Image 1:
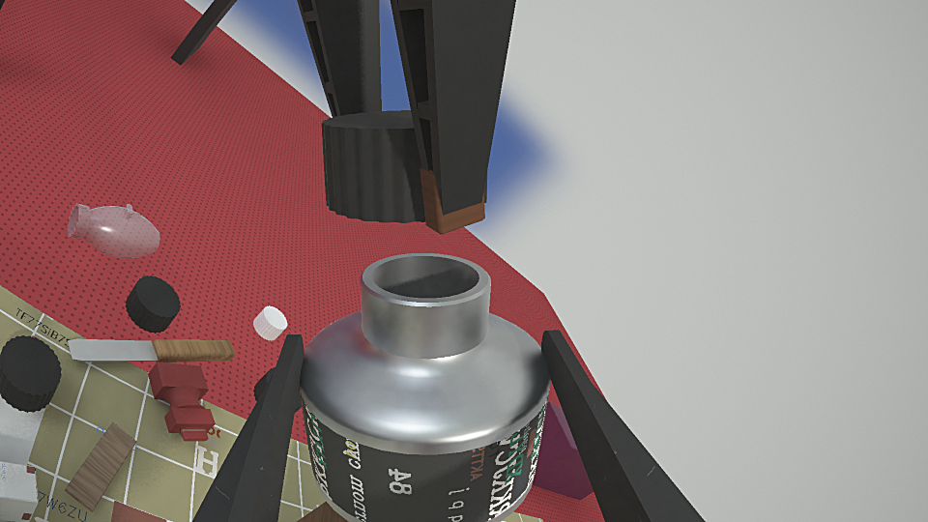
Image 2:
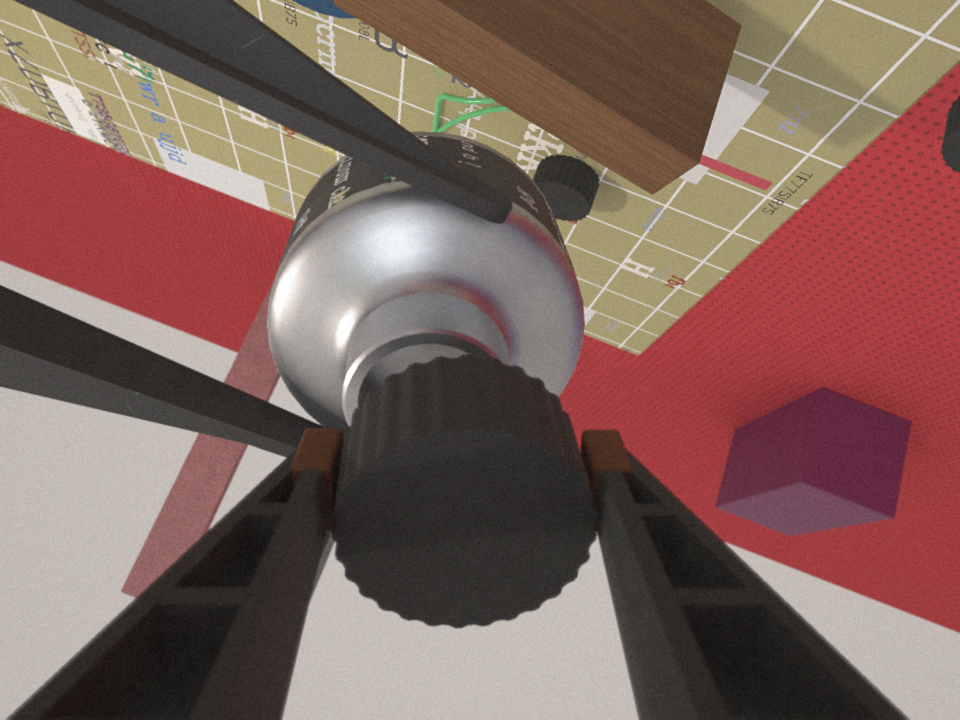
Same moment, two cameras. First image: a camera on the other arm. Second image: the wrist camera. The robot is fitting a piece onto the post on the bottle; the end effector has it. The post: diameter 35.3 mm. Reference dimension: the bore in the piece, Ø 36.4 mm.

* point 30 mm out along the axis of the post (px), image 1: (428, 164)
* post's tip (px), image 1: (425, 275)

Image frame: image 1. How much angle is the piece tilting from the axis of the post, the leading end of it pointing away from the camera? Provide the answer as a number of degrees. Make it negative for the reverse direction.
1

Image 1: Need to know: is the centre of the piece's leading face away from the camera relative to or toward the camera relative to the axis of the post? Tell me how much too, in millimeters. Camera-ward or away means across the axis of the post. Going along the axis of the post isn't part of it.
away, 3 mm

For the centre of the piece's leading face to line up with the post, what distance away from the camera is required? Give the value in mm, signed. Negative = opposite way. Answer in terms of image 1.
-3
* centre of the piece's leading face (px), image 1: (406, 198)
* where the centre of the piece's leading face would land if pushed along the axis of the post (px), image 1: (405, 270)

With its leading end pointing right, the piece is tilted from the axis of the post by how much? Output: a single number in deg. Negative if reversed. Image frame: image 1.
2

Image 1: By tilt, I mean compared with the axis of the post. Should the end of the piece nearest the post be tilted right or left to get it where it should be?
left
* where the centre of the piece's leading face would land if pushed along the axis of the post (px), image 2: (455, 391)
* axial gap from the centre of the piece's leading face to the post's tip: 20 mm
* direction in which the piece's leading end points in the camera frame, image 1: [-0.01, 0.93, 0.37]
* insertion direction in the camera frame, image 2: [-0.05, -0.54, 0.84]
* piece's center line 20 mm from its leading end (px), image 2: (465, 531)
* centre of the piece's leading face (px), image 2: (459, 455)
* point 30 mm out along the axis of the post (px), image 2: (430, 506)
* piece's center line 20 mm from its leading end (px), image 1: (405, 122)
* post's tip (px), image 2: (428, 404)

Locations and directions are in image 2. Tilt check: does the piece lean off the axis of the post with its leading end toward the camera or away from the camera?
away

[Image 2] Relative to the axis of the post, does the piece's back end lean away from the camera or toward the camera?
toward

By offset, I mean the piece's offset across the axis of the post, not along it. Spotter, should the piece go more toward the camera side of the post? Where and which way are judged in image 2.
No

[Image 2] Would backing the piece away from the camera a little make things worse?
No
